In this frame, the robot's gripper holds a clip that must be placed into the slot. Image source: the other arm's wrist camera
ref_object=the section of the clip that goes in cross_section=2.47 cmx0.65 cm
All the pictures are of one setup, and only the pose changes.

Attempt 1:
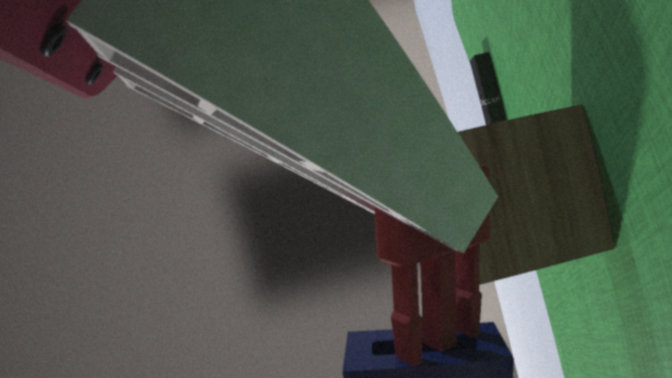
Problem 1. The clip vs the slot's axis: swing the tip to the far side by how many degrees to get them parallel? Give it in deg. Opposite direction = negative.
0.0
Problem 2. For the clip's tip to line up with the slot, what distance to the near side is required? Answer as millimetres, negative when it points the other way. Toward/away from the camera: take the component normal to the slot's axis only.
-0.9
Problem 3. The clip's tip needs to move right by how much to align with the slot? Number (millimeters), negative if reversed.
-3.5
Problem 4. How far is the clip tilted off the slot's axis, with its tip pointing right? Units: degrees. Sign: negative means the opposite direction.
0.0
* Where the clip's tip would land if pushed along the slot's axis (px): (439, 346)
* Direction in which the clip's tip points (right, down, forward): [0.03, 0.96, 0.27]

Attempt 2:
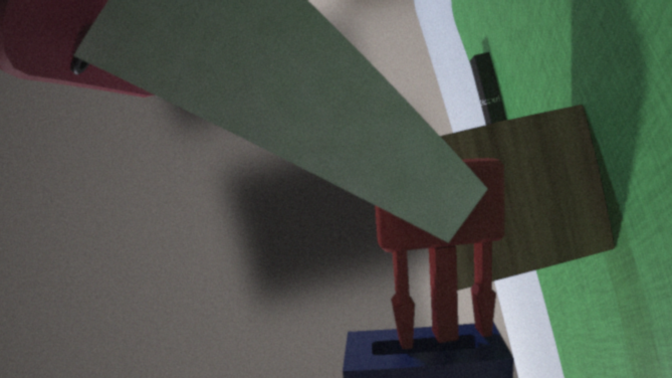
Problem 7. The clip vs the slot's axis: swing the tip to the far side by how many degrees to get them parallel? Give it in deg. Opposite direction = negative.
0.2
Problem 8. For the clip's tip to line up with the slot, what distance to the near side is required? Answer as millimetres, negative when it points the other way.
1.0
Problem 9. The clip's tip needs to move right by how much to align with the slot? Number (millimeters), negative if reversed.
-5.0
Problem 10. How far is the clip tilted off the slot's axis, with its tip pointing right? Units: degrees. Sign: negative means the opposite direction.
0.7
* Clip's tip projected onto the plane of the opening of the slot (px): (445, 342)
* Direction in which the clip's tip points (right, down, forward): [0.05, 0.96, 0.27]

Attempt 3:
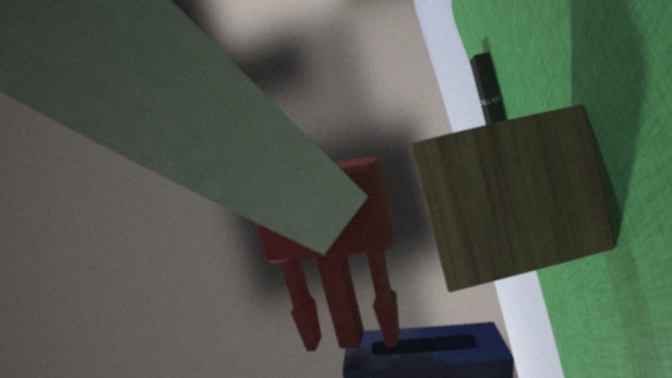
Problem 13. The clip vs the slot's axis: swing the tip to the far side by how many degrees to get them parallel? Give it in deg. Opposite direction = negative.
-6.2
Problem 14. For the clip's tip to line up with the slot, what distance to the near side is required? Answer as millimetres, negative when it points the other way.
-0.7
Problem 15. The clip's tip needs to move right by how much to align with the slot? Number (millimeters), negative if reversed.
17.4
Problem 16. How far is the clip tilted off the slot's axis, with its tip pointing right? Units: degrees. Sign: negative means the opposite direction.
6.8
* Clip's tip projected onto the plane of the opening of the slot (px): (353, 351)
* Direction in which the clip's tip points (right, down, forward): [0.14, 0.91, 0.38]

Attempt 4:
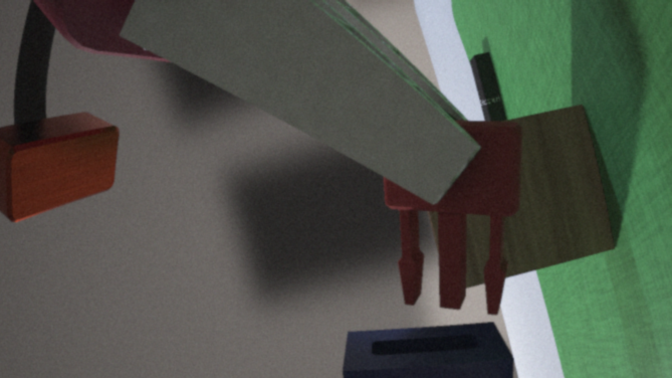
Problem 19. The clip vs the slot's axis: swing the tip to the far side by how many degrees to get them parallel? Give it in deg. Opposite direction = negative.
-8.0
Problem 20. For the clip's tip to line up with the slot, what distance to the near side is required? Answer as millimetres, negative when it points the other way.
0.6
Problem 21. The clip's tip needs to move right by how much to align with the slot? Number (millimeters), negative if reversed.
-6.9
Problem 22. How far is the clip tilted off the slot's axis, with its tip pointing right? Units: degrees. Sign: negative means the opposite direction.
-0.4
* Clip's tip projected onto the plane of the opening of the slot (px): (453, 343)
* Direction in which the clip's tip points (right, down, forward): [0.03, 0.91, 0.41]

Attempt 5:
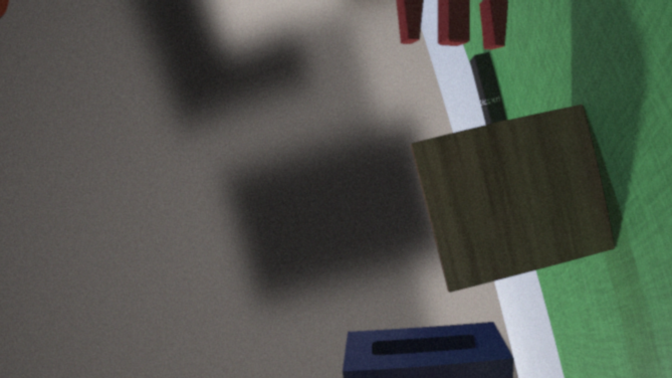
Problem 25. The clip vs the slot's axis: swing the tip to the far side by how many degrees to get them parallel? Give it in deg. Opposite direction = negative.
-0.5
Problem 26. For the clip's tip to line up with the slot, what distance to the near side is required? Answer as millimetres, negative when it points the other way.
1.2
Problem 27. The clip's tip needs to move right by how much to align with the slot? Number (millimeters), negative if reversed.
-8.5
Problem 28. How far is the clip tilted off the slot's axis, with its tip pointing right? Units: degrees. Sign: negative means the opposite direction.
-1.7
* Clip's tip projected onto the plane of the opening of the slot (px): (459, 341)
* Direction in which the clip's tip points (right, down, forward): [0.00, 0.96, 0.28]

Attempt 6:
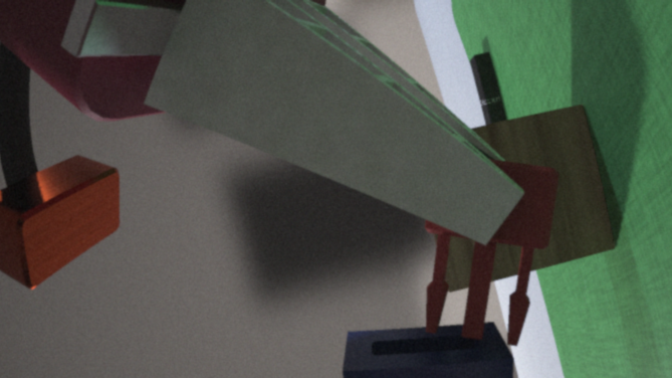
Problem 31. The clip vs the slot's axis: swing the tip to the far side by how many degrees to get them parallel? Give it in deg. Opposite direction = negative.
5.5
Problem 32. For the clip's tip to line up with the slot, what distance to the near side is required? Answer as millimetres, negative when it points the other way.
1.1
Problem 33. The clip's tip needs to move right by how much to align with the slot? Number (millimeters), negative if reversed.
-11.5
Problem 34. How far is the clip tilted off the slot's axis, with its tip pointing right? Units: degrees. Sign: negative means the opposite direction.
-8.4
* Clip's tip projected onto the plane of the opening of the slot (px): (472, 341)
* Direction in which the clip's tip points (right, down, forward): [-0.12, 0.98, 0.19]

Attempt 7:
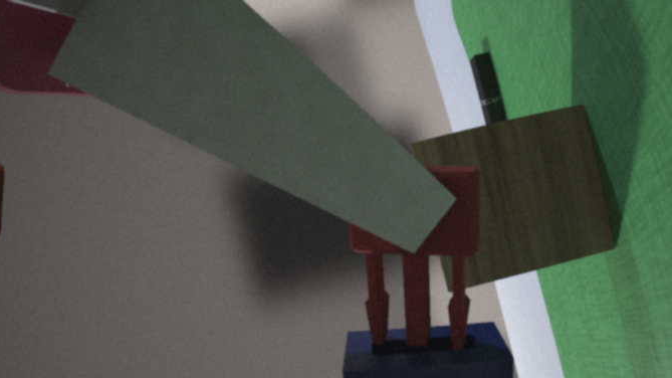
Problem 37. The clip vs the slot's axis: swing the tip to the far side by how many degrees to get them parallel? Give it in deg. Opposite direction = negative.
-4.0
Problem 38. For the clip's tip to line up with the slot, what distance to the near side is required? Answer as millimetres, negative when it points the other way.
1.4
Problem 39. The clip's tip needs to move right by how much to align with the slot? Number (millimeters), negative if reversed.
1.4
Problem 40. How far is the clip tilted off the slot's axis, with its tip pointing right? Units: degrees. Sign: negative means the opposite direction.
-0.3
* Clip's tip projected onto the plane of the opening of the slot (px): (419, 342)
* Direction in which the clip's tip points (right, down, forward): [0.03, 0.94, 0.34]
